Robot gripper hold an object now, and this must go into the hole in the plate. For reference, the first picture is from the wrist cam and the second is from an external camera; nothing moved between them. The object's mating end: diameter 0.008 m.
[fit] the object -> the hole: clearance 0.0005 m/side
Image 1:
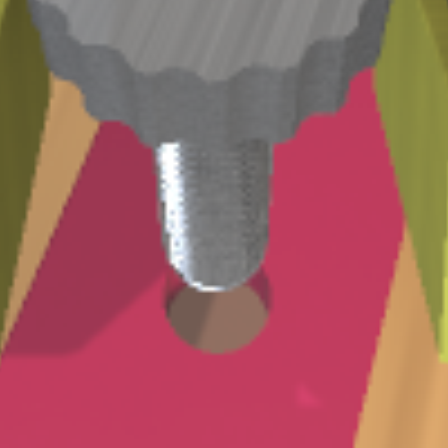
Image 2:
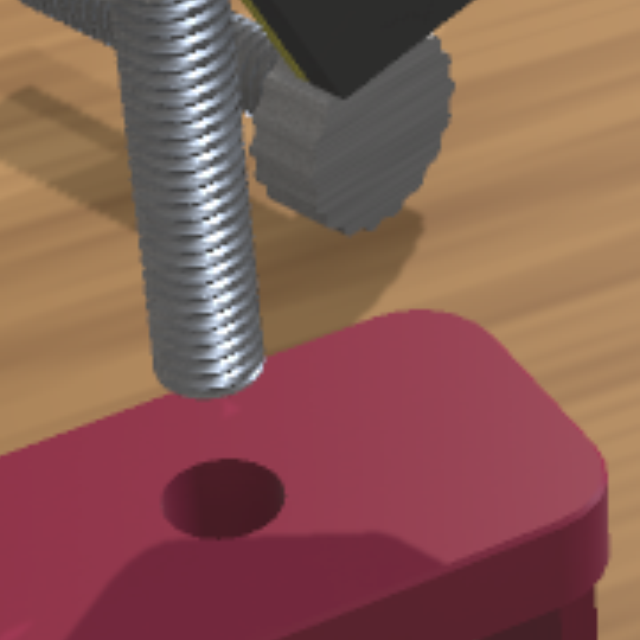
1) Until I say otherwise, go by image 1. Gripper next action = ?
It's lined up and straight, so slide it straight in.
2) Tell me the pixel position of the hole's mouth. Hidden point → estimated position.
(217, 295)
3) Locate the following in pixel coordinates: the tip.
(215, 240)
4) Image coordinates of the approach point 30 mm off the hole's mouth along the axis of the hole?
(214, 130)
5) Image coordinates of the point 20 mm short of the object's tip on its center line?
(212, 117)
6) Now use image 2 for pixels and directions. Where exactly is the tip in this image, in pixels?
(209, 366)
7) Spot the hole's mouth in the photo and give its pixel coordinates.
(222, 498)
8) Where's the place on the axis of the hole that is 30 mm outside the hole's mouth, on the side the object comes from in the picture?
(185, 146)
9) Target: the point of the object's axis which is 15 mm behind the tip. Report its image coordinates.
(190, 186)
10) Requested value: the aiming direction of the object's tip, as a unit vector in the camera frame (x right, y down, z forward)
[0.07, 0.69, 0.72]
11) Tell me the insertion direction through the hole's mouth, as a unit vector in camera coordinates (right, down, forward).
[0.07, 0.69, 0.72]
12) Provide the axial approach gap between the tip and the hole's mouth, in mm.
12
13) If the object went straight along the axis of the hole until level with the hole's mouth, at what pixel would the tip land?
(223, 499)
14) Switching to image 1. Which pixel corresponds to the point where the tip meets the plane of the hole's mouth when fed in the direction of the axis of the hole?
(216, 295)
